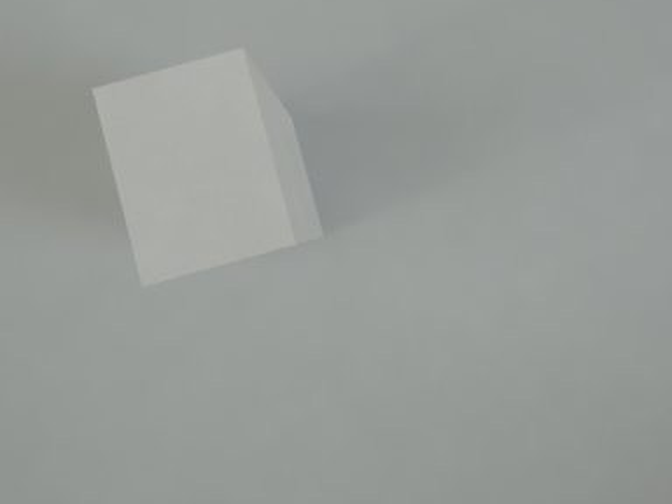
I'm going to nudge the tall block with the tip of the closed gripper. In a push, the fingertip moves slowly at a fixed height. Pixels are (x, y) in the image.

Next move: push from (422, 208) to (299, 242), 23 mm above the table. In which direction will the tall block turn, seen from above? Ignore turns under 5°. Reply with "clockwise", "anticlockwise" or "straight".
clockwise
